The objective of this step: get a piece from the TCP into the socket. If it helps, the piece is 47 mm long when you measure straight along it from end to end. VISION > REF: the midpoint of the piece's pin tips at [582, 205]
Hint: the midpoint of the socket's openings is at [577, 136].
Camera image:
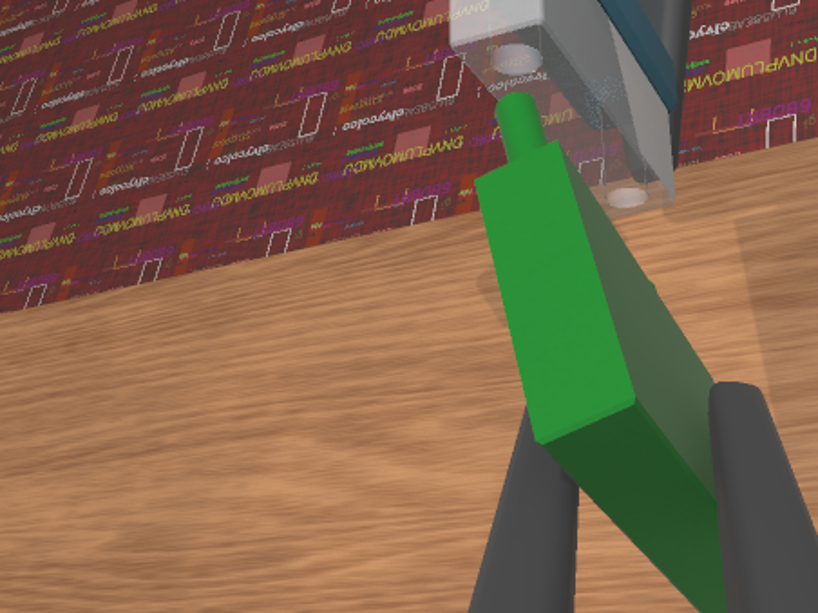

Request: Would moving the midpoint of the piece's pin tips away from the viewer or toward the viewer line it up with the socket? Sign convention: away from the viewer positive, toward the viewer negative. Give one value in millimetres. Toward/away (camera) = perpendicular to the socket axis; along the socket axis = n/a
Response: 0
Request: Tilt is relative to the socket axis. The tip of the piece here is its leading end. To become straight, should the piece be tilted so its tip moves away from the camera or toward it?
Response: It should be tilted so its tip moves toward the camera.
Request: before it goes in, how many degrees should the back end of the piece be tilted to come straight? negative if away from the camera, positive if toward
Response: -18°
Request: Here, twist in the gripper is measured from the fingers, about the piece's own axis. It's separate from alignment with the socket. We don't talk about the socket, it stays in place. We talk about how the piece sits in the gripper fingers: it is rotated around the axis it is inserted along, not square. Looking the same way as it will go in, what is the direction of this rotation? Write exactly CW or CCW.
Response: CCW
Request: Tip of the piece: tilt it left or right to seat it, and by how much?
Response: Right by 10°
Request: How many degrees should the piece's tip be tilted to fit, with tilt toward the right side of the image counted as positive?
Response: 10°
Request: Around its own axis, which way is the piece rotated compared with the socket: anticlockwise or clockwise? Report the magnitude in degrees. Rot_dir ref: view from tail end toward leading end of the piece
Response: 0°
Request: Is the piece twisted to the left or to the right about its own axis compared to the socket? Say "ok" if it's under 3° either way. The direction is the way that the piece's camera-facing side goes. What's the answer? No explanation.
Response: ok
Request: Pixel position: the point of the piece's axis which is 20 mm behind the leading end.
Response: [619, 328]
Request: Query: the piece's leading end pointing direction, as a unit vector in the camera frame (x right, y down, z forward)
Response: [-0.22, -0.76, 0.61]
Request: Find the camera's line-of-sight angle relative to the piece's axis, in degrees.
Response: 46
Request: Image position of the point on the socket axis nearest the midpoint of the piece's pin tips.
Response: [581, 205]
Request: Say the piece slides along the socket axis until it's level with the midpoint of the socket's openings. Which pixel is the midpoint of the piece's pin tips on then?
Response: [578, 136]
